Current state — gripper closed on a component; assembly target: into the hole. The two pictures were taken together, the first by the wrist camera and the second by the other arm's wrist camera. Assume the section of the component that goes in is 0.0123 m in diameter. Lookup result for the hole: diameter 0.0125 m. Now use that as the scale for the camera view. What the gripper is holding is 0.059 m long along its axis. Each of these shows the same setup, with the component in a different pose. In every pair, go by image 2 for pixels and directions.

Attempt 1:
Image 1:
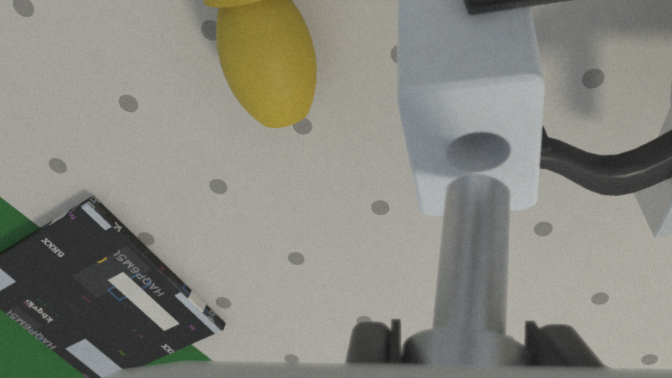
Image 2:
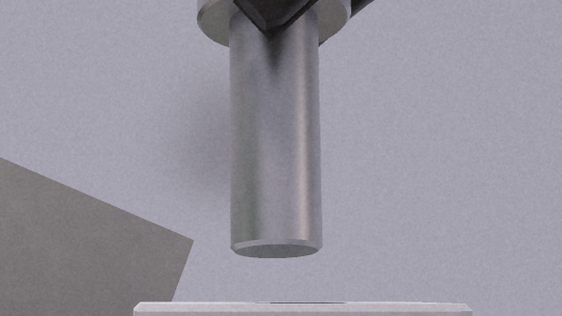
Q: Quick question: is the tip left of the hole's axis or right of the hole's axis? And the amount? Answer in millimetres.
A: left, 3.4 mm

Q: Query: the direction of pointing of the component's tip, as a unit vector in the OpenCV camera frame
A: [0.00, 0.99, -0.14]

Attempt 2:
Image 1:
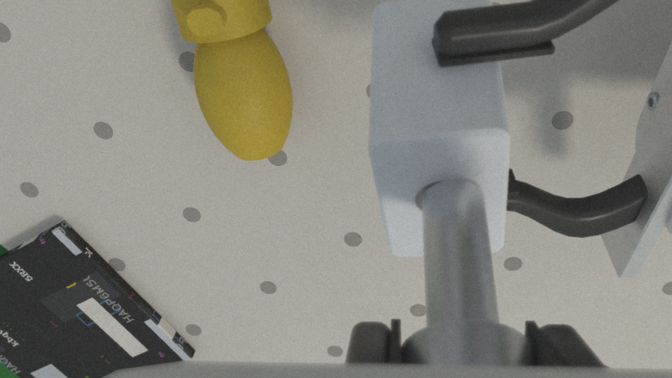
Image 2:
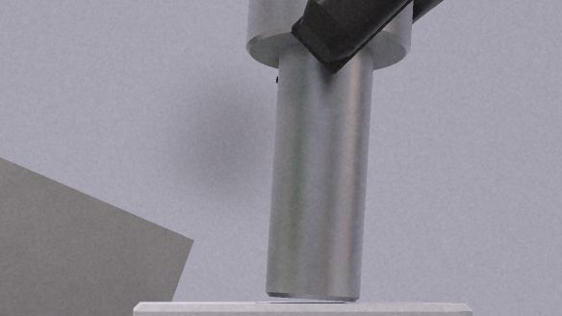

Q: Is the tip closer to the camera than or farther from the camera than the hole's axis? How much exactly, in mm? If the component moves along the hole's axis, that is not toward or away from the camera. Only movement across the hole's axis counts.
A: closer, 1.0 mm

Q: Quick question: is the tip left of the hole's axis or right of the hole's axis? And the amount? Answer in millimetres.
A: right, 1.3 mm

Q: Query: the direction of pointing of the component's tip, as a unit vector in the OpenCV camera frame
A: [-0.06, 1.00, -0.01]

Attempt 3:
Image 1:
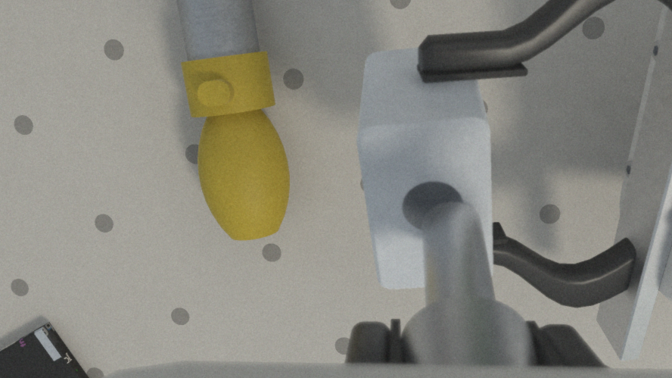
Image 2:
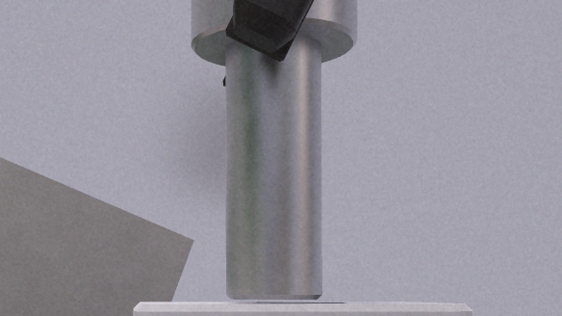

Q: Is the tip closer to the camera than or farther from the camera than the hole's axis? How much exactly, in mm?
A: closer, 4.3 mm

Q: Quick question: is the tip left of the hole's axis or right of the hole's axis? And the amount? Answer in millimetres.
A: left, 3.7 mm

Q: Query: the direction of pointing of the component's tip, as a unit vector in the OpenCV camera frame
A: [0.00, 1.00, -0.02]

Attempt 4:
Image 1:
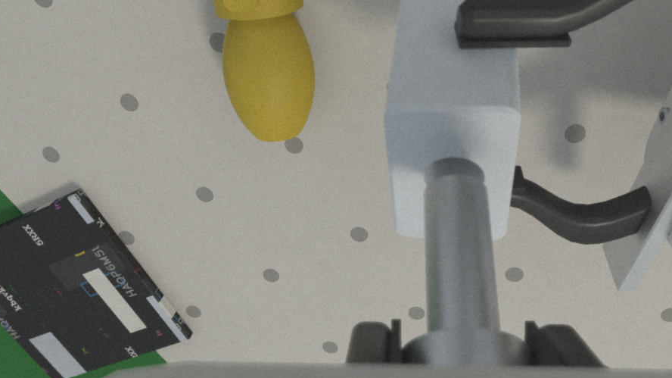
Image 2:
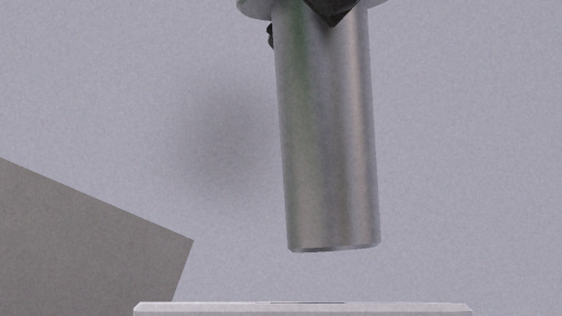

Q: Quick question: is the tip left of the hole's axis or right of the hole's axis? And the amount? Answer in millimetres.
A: right, 4.2 mm

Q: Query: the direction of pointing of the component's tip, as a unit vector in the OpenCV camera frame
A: [0.08, 0.99, 0.06]
